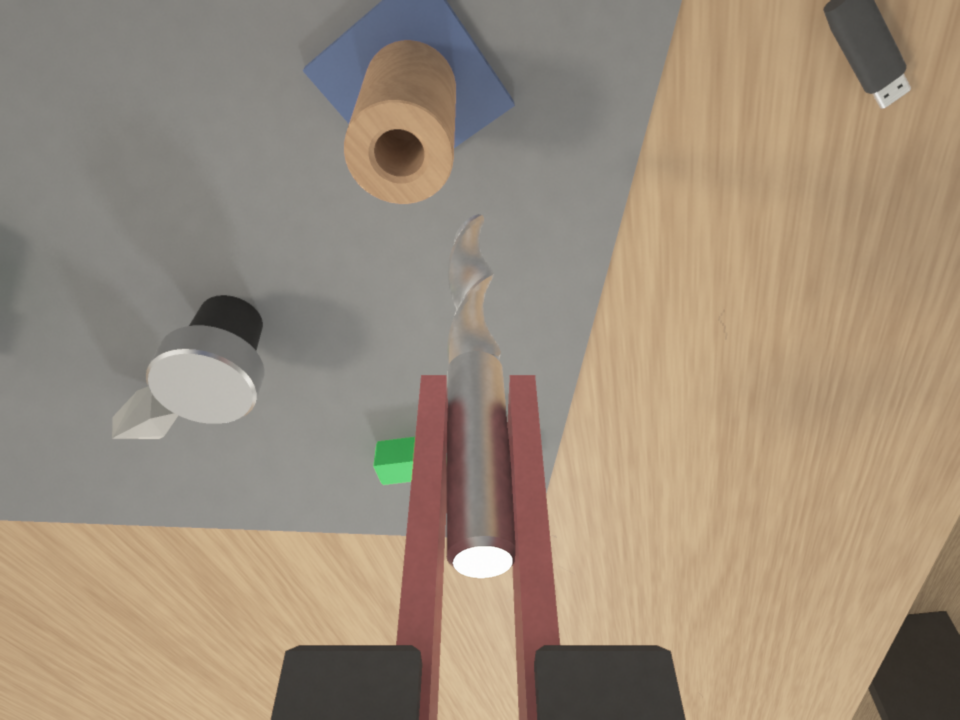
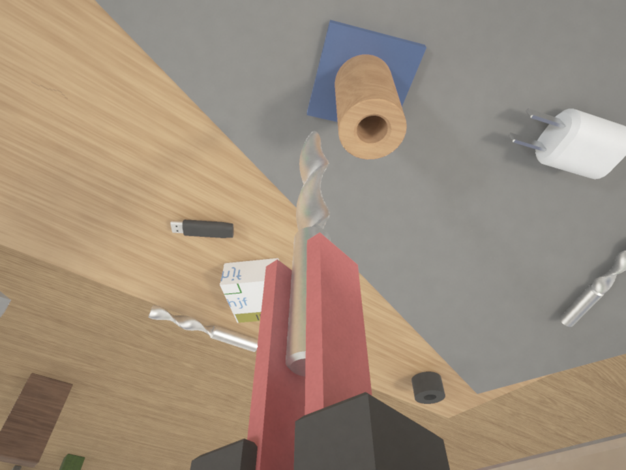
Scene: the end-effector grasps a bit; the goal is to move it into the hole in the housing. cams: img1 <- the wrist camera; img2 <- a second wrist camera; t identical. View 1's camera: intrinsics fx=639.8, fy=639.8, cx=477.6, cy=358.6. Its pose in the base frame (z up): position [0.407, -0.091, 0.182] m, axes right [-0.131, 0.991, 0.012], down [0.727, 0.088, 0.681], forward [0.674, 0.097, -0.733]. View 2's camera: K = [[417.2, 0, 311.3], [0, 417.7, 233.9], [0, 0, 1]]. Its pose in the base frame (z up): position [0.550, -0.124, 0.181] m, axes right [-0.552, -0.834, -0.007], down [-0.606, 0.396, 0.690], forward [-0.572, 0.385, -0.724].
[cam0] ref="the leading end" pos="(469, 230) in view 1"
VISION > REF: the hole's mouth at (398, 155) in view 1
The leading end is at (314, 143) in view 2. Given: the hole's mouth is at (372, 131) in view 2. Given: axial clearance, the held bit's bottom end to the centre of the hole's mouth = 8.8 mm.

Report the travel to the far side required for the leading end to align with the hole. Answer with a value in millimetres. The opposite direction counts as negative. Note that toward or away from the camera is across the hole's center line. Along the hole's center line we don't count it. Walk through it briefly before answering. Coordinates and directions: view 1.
View 1: leading end at (469, 230), hole at (398, 155)
View 2: leading end at (314, 143), hole at (372, 131)
Let g be the gap along the axis, d the offset away from view 1's camera, and s the offset to the right in view 1
s ≈ 17.2 mm
In view 1 it looks 12.6 mm out along the axis: 0.44 g + 0.89 d - 0.12 s = 12.6
In view 2 it looks -0.5 mm out along the axis: 0.51 g - 0.81 d + 0.28 s = -0.5
Solving: g = 8.8 mm, d = 12.1 mm
So: -12.1
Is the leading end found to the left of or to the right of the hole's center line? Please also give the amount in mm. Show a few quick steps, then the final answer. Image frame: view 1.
Leading end at (469, 230), hole at (398, 155)
Gap along the axis ≈ 8.8 mm
Pushed straight in, it lands at (469, 210)
Its miss has a component of 74.0 px right
Scale that way ≈ 4.3 px/mm
Offset = 74.0 / 4.3 = 17.2 mm
So: 17.2 mm right
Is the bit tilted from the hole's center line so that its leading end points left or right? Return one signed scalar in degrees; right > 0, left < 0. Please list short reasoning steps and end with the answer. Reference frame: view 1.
Leading end at (469, 230)
50 mm back along its center line: (475, 382)
If it were straight, that would be at (469, 383)
The difference has a component of 5.7 px right
At about 5.74 px/mm, that's 5.7 / 5.74 = 1.0 mm
Its back end leans asin(1.0 / 50) = 1° that way, so its leading end points left
So: -1
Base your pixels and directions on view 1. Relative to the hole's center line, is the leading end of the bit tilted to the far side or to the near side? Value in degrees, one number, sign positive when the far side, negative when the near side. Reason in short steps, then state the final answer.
If it were straight, the bit would be seen about 31° from end-on
It's seen about 31° from end-on
Its back end leans 31 - 31 = 0°
So: 0
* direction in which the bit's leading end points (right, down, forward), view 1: [-0.03, -0.68, 0.74]
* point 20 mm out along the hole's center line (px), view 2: (378, 162)
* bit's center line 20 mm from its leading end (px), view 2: (313, 177)
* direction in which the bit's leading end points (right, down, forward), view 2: [0.02, -0.70, 0.71]
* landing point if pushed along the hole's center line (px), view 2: (314, 130)
